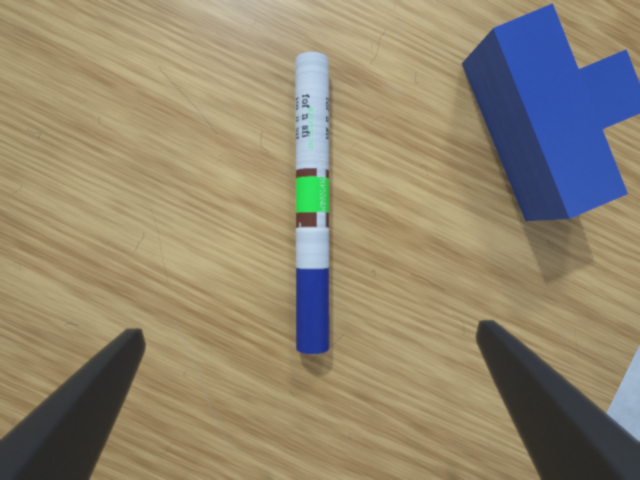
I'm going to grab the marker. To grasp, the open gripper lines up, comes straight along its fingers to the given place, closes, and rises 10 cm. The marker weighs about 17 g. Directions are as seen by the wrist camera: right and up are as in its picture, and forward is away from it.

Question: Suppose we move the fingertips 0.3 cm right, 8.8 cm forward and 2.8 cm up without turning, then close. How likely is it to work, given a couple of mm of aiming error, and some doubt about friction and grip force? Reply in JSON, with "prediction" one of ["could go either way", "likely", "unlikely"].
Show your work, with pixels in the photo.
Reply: Open fingertips: (235, 234) and (409, 231)
Their height above the table: 0.3 cm
Way in: clear.
The fingers overlap it by 1.6 cm from their tips.
Width at the pads: 1.5 cm
Once gripped, the pads press on it head-on.
Weight: about 17 g
Center of mass: (312, 206)
The pads can hold that.
Answer: {"prediction": "likely"}

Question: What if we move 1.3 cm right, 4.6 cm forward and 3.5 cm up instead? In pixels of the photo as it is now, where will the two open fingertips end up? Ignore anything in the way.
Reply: (235, 214) and (461, 210)

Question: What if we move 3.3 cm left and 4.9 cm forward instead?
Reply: (118, 304) and (340, 299)

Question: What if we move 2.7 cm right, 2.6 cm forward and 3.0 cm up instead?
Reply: (264, 225) and (525, 221)

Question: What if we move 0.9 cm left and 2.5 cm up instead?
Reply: (109, 240) and (443, 234)

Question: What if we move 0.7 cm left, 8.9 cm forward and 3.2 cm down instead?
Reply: (215, 355) and (389, 350)

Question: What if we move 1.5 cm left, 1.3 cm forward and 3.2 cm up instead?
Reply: (113, 215) and (406, 211)

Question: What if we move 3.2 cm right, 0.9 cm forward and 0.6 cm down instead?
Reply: (270, 350) and (573, 343)
